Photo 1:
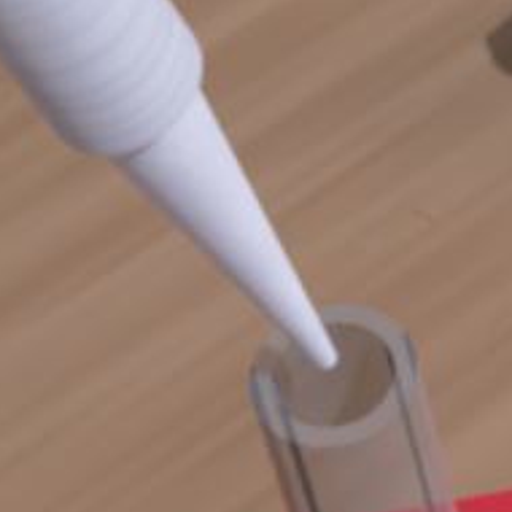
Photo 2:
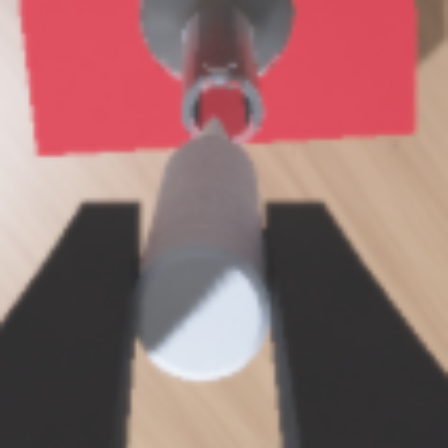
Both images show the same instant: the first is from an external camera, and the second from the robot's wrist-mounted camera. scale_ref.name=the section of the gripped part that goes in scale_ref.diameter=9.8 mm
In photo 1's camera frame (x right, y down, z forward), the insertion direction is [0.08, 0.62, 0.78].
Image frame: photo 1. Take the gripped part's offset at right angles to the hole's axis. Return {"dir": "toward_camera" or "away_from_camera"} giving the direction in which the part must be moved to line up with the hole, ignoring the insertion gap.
{"dir": "away_from_camera"}
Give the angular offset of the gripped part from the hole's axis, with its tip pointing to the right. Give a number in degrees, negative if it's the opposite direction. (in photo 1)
12
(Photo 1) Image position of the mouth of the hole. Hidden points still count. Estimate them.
(332, 374)
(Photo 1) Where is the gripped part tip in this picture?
(326, 359)
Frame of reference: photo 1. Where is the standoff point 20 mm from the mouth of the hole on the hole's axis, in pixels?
(294, 243)
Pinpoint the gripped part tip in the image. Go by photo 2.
(214, 122)
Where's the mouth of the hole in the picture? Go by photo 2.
(222, 112)
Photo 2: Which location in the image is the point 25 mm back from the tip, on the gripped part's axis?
(212, 152)
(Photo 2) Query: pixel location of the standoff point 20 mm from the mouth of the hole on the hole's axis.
(225, 157)
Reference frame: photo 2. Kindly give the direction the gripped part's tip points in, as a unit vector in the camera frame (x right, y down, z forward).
[0.05, -0.09, 0.99]
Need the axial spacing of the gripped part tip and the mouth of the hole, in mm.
4.7
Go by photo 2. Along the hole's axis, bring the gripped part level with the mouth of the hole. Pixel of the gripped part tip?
(214, 112)
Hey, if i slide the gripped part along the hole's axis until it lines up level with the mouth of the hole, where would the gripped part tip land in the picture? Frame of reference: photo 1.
(334, 388)
